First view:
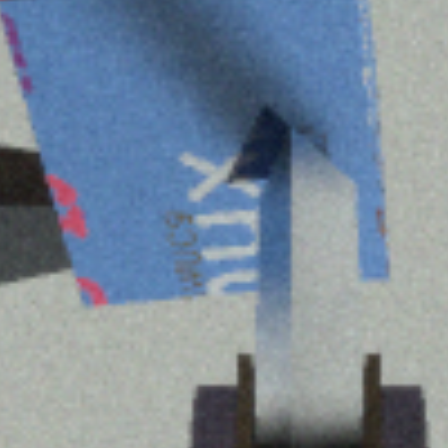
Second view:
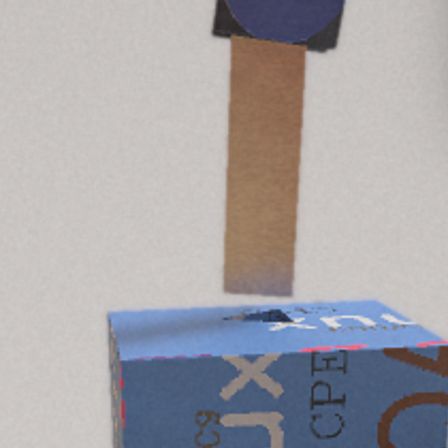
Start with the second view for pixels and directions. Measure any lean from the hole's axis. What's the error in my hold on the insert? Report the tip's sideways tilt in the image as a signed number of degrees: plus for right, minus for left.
-2°

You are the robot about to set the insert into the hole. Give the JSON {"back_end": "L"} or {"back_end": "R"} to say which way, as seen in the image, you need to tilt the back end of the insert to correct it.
{"back_end": "L"}

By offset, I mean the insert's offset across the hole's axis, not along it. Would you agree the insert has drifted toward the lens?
No

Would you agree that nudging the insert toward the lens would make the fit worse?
No
